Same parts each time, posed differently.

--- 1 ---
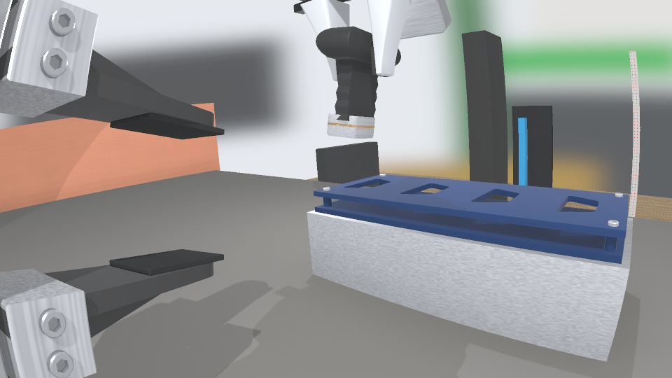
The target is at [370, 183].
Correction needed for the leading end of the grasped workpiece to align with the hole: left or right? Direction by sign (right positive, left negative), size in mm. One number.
+8.8
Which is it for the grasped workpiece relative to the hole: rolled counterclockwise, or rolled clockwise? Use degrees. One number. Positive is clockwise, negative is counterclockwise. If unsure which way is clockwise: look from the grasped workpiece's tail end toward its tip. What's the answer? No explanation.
-7
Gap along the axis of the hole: 29.6 mm

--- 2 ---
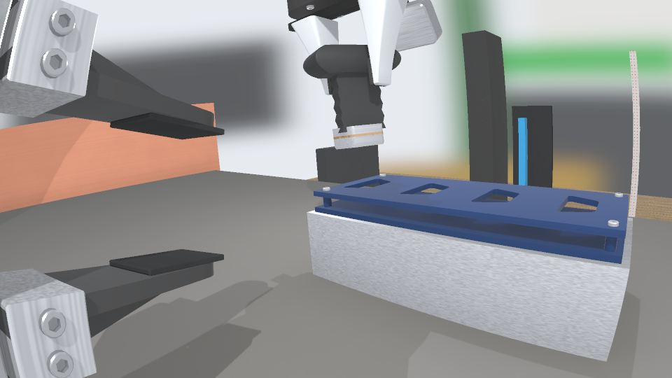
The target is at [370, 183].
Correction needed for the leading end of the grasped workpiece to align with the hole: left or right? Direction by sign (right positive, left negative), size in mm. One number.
+3.1
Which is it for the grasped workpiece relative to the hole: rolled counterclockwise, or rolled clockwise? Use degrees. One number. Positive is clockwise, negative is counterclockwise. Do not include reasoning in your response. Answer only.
+21
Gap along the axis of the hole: 23.2 mm

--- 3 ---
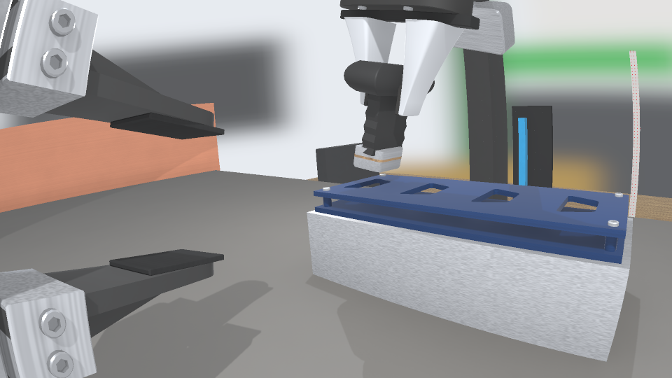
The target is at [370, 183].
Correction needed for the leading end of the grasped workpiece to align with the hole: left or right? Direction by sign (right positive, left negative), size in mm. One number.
-6.1
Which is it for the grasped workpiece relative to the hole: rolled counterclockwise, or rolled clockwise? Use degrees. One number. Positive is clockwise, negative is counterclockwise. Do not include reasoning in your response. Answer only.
+1
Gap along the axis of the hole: 10.6 mm

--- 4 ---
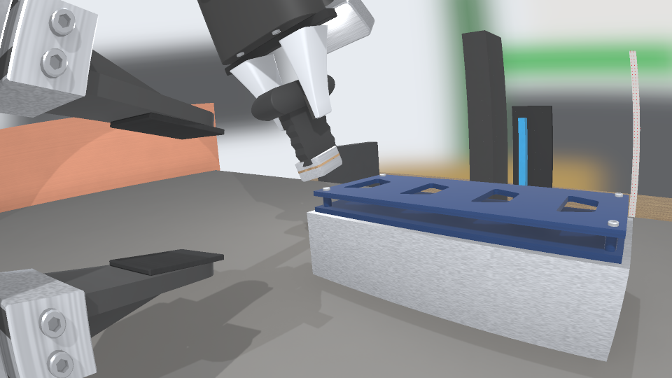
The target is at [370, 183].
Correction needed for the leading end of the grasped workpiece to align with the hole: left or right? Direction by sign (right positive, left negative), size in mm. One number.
+28.2
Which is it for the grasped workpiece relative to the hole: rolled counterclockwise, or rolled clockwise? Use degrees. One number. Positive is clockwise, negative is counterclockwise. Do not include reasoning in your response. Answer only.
-3
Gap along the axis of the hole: 7.3 mm

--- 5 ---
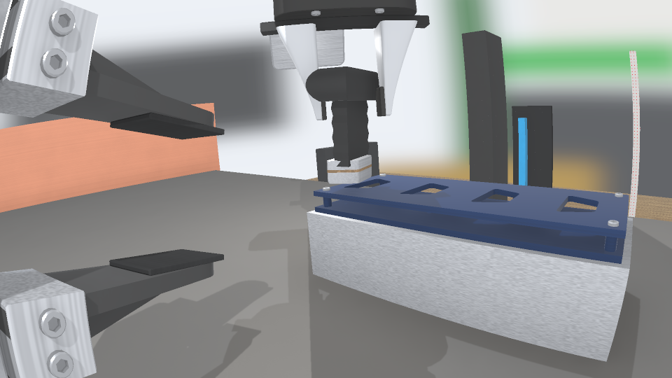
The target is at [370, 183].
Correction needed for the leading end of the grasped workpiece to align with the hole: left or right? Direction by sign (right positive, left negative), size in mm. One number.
+10.6
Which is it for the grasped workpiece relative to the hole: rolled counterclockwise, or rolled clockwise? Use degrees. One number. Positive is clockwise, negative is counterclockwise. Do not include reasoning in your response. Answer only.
-18
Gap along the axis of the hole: 5.9 mm

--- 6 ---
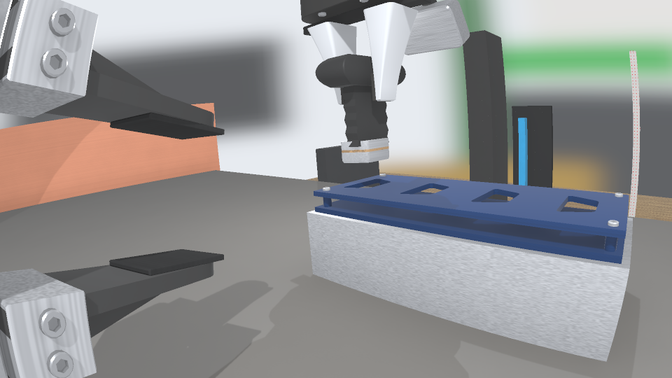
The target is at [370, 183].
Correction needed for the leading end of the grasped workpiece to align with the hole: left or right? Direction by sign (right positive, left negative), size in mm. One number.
0.0
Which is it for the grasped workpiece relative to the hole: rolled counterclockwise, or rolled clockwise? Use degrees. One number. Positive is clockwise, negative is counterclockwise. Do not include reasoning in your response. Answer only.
0
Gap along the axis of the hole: 14.6 mm

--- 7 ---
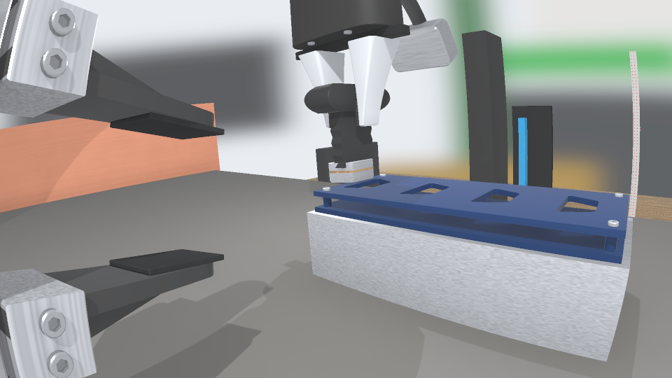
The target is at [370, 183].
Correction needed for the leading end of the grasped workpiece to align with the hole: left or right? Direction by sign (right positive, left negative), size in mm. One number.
+9.8
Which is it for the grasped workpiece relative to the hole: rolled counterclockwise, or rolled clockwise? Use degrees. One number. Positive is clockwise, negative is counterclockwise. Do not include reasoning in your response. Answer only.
+1
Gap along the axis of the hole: 0.4 mm

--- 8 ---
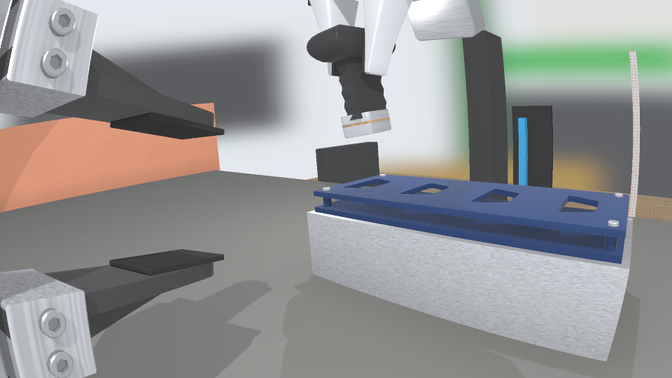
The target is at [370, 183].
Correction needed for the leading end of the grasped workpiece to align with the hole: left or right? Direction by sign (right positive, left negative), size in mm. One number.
-2.4
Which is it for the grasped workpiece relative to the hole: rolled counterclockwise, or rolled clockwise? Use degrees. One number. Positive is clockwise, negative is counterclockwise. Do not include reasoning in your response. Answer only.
-4
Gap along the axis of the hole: 31.0 mm
